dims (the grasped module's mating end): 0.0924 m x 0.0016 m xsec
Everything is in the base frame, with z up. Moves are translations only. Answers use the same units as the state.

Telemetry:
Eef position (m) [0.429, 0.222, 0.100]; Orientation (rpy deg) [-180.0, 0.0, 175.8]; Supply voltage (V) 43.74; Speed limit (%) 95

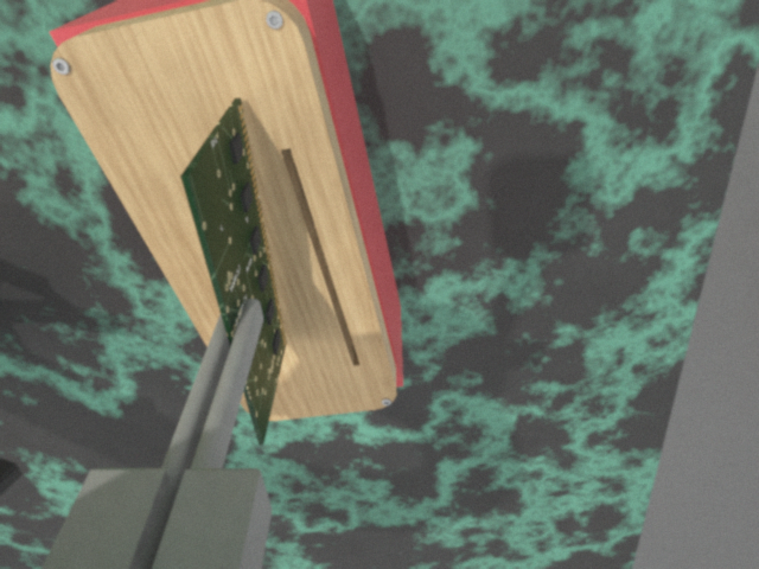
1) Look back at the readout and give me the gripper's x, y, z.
[0.429, 0.222, 0.100]

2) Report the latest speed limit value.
95%
